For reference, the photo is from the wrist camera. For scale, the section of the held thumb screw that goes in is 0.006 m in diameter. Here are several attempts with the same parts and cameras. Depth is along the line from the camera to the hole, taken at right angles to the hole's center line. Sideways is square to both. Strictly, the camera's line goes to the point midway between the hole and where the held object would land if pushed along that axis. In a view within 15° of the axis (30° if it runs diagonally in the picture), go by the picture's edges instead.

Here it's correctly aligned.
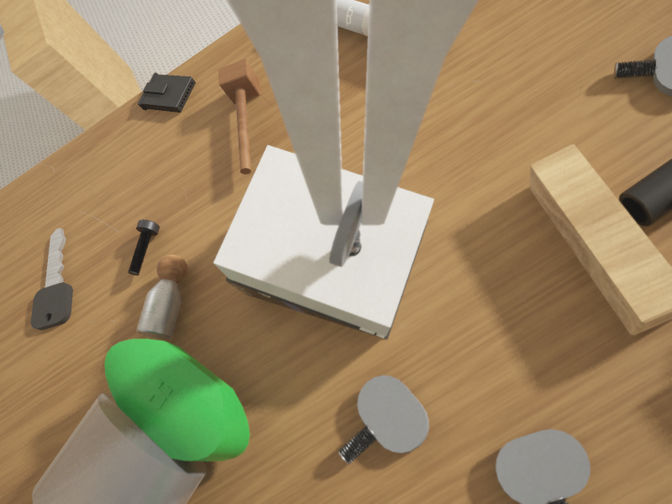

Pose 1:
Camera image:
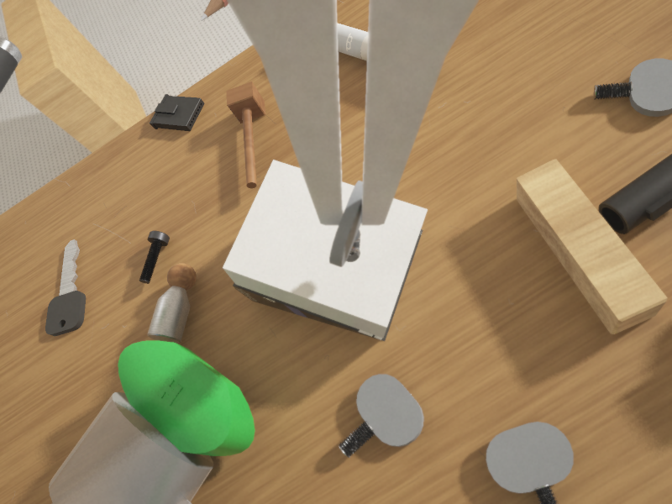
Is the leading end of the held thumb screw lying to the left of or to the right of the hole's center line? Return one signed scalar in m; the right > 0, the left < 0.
0.0002
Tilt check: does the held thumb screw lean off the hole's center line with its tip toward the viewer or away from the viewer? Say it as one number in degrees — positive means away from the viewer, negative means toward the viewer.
2
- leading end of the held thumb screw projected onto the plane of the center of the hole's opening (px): (351, 258)
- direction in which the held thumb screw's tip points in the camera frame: [0.03, 0.29, 0.96]

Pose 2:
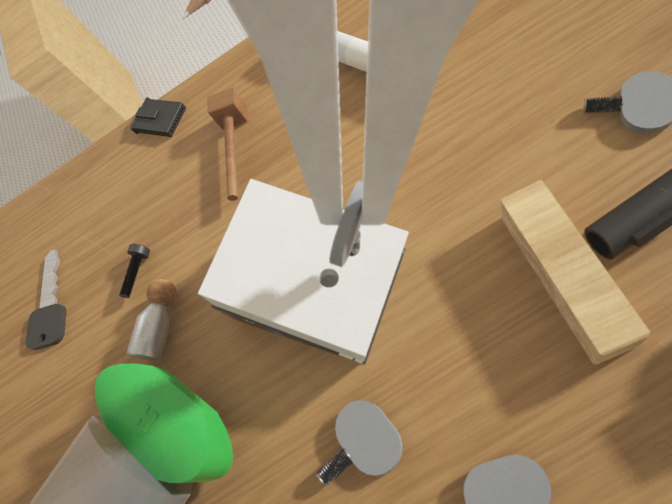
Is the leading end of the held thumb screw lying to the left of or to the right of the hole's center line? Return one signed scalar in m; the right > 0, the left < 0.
0.0083
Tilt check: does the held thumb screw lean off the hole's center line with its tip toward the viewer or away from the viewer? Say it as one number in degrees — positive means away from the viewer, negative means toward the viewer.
-2
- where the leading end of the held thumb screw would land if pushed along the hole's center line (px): (351, 257)
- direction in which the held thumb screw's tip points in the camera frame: [0.03, 0.32, 0.95]

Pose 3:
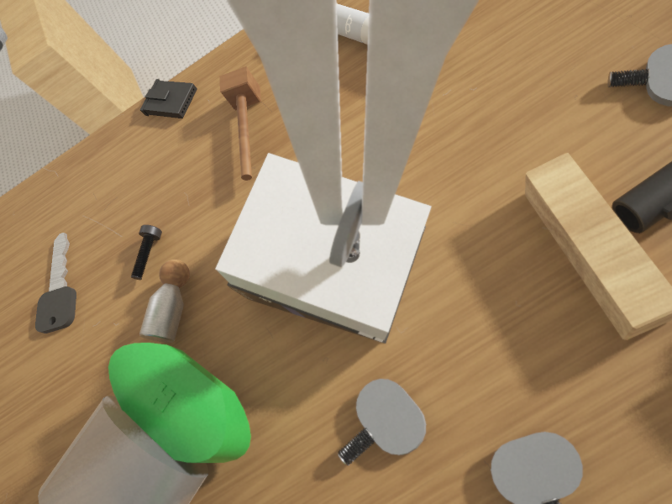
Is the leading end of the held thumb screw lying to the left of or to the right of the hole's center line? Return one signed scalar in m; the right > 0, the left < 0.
0.0002
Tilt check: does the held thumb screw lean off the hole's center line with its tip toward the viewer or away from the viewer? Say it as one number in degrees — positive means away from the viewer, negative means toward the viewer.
-2
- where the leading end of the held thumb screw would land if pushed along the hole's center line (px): (350, 253)
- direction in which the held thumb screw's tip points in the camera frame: [0.02, 0.33, 0.94]

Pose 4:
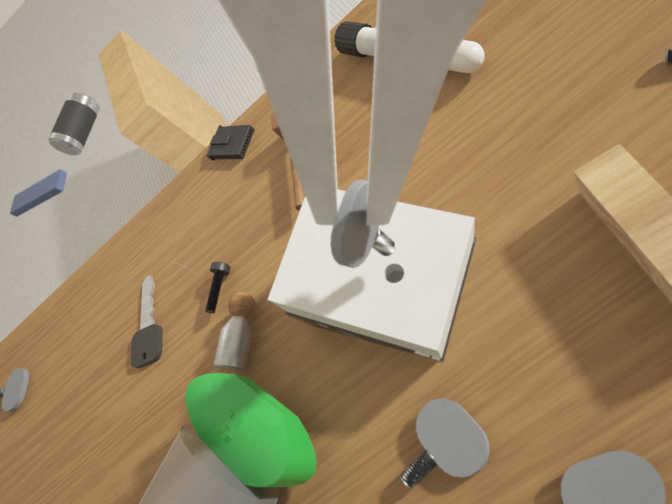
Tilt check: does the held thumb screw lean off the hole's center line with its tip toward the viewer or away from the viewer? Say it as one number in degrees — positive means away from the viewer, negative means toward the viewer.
-8
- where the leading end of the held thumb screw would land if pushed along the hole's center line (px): (391, 257)
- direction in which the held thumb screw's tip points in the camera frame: [0.48, 0.32, 0.82]

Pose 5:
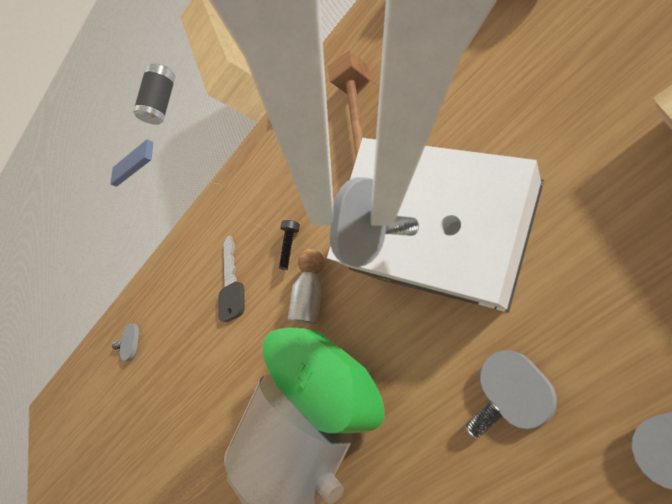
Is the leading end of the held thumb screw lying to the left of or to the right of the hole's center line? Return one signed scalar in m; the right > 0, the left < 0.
-0.0093
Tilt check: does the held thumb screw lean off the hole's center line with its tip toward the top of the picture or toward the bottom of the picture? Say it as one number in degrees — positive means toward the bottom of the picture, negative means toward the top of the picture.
-6
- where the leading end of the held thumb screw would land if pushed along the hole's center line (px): (422, 234)
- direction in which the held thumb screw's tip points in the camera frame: [0.80, 0.03, 0.60]

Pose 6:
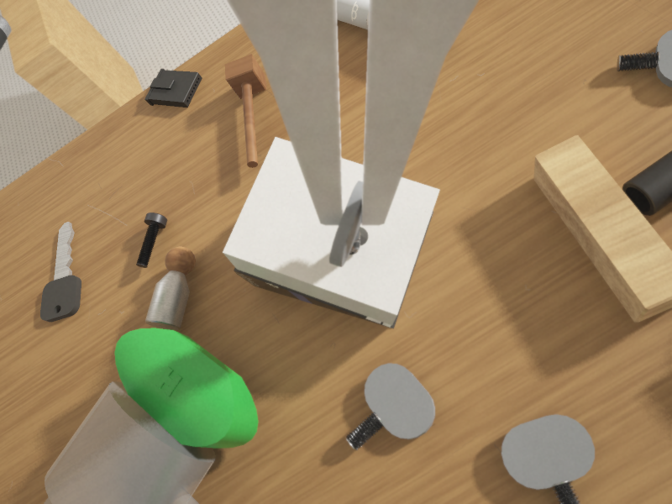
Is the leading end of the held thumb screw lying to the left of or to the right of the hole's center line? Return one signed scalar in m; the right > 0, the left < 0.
-0.0023
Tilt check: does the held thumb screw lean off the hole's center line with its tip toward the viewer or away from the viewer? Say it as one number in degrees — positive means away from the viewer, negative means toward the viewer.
0
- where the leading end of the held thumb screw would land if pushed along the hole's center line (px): (350, 248)
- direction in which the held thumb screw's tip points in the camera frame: [0.03, 0.29, 0.96]
